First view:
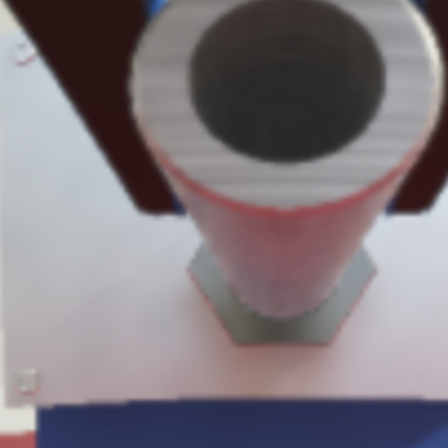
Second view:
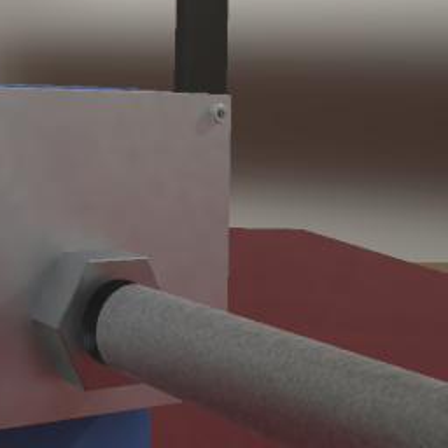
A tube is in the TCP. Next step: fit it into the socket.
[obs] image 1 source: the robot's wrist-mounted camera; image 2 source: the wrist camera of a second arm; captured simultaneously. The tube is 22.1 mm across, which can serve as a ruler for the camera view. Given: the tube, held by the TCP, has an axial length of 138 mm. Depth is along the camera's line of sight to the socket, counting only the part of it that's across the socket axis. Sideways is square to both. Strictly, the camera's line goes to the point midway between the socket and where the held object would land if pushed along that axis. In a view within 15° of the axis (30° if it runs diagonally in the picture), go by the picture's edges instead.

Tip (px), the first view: (282, 264)
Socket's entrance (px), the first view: (282, 266)
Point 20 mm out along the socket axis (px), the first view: (282, 256)
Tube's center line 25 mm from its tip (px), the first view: (283, 249)
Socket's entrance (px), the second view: (117, 323)
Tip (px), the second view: (131, 328)
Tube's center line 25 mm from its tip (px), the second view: (203, 356)
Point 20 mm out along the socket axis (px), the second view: (171, 344)
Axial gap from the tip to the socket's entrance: 5.4 mm
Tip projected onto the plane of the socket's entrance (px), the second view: (117, 323)
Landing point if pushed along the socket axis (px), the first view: (282, 267)

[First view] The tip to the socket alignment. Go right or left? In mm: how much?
0.0 mm

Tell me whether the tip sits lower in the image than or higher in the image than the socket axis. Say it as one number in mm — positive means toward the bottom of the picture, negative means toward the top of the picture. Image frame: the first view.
0.0
